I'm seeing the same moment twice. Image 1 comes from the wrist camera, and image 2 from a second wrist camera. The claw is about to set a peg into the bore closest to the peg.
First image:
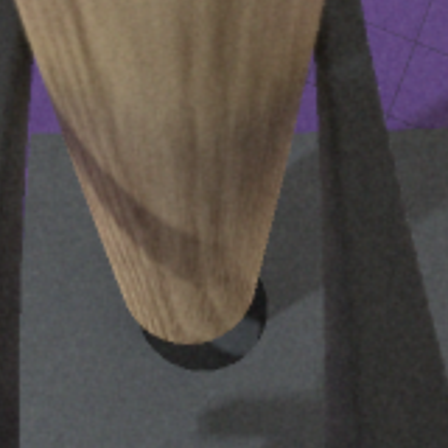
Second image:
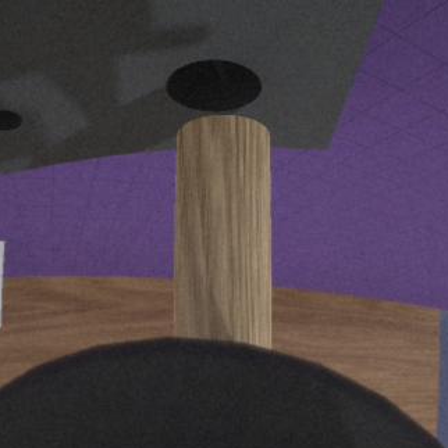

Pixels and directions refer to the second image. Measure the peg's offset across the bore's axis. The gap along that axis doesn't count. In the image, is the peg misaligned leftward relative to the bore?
No
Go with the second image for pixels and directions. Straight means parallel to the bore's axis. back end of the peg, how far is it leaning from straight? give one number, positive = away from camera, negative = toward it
+3°
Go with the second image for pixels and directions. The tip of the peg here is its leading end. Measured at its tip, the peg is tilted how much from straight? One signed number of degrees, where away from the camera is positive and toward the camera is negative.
-3°
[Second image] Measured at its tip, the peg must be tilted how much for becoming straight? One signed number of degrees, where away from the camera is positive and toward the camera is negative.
+3°
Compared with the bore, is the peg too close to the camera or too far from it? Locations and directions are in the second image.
Too far
